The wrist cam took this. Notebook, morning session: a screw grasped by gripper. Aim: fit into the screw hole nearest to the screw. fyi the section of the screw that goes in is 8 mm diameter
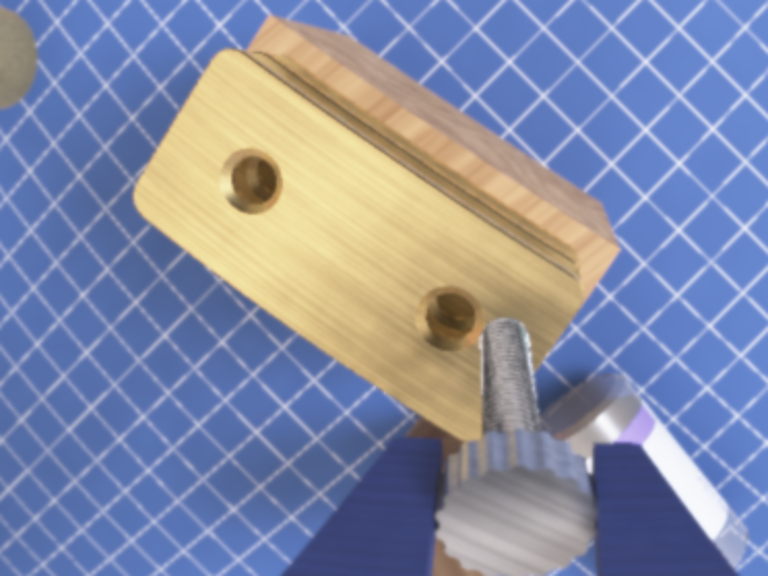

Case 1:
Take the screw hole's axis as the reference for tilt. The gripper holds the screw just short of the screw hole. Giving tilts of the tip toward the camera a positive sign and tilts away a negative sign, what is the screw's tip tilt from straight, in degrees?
+12°
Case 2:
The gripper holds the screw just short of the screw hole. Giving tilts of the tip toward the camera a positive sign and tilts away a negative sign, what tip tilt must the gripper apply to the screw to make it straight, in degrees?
-12°
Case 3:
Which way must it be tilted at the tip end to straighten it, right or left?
right
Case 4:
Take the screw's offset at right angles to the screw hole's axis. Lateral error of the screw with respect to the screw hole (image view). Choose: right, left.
Right
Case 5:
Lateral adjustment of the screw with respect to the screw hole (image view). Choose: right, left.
Left
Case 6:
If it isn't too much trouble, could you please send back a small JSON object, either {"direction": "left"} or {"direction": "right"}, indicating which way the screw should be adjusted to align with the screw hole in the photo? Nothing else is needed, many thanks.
{"direction": "left"}
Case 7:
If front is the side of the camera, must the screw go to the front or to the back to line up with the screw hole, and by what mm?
To the back, 3.7 mm.
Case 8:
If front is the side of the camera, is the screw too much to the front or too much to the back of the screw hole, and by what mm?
Too much to the front, 3.7 mm.
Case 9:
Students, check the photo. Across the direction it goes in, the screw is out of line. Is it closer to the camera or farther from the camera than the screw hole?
Closer
